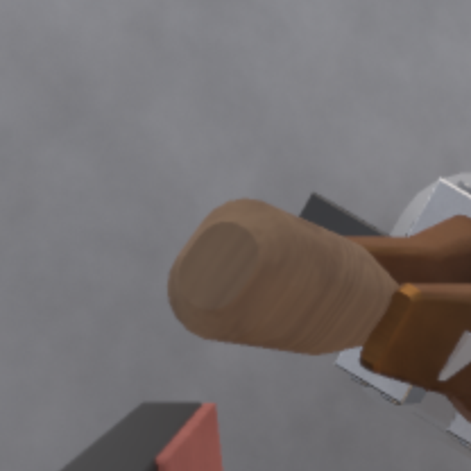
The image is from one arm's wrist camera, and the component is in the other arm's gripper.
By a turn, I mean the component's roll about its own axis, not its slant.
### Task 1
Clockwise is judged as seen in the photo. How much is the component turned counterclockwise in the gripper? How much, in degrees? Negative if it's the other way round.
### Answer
-6.0
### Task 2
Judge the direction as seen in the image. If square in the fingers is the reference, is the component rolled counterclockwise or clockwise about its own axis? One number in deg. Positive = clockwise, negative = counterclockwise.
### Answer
6.0
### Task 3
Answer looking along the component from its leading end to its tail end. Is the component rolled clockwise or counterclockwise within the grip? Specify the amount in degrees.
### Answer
6.0° clockwise
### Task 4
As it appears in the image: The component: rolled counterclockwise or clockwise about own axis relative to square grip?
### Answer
Clockwise
